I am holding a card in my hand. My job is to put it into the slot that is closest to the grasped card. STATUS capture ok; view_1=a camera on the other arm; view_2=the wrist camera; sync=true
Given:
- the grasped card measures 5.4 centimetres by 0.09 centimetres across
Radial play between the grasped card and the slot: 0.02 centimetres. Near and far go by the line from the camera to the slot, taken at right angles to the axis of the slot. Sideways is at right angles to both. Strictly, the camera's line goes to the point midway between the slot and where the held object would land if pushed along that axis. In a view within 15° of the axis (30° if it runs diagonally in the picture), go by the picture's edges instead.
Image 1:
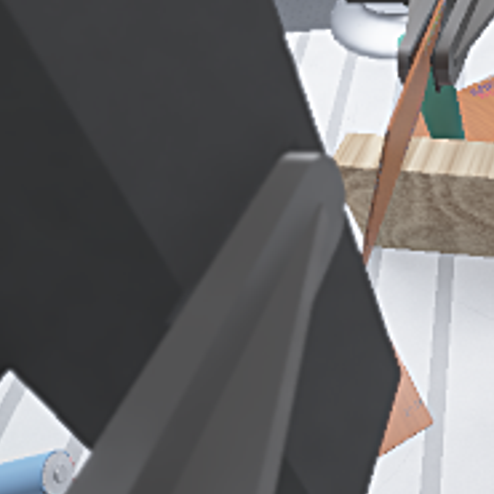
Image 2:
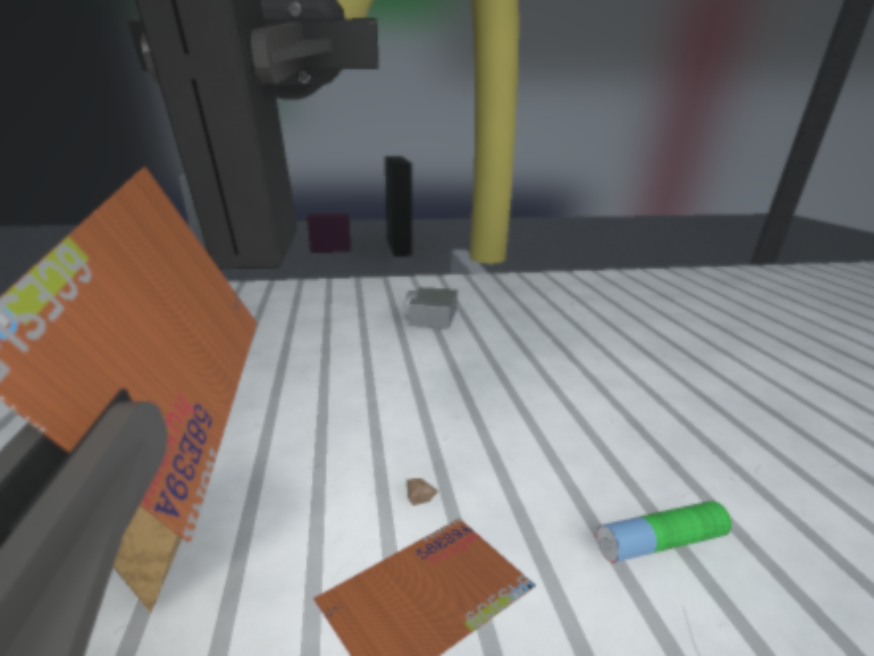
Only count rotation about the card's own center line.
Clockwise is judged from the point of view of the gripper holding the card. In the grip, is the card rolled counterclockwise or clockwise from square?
Counterclockwise
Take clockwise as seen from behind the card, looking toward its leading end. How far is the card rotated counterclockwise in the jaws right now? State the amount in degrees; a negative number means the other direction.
20
